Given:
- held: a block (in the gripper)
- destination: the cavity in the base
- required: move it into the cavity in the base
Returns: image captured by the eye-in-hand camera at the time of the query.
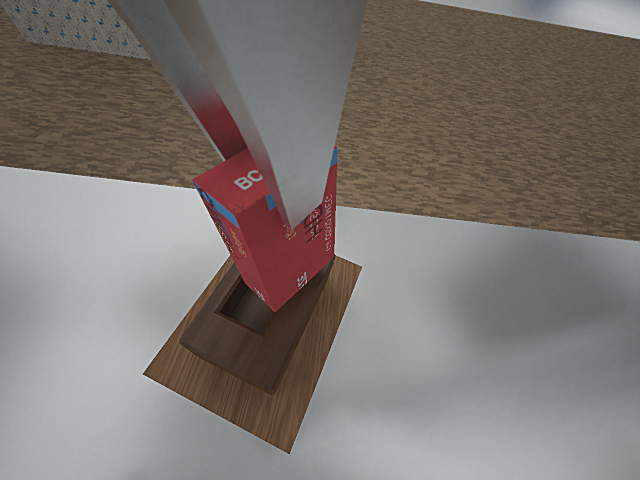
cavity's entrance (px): [263, 284]
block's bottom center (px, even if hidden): [291, 270]
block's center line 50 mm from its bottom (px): [279, 217]
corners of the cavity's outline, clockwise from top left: [263, 244], [301, 261], [262, 332], [218, 311]
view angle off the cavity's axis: 24.2 degrees
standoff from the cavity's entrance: 12 mm
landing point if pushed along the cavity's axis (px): [290, 278]
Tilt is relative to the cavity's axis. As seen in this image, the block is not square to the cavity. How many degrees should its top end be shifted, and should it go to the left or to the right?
8.1 degrees, to the right
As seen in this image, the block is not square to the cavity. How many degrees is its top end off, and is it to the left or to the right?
8.1 degrees, to the left
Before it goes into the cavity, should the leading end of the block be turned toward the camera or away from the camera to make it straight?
away
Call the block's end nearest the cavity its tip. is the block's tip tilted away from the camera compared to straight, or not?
no
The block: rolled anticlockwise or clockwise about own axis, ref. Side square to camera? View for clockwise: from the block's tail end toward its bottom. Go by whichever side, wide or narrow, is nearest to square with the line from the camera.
anticlockwise
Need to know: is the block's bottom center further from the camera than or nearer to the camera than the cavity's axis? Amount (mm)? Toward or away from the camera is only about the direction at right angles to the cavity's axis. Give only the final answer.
further, 4 mm
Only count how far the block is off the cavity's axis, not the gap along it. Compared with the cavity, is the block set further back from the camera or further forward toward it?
Further back
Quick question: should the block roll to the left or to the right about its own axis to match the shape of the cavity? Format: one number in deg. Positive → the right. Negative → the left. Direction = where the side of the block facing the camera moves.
20.1
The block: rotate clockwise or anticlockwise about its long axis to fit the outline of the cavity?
anticlockwise
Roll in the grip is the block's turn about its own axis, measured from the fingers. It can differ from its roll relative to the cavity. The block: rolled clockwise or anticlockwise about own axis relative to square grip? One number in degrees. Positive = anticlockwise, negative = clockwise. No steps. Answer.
0.4
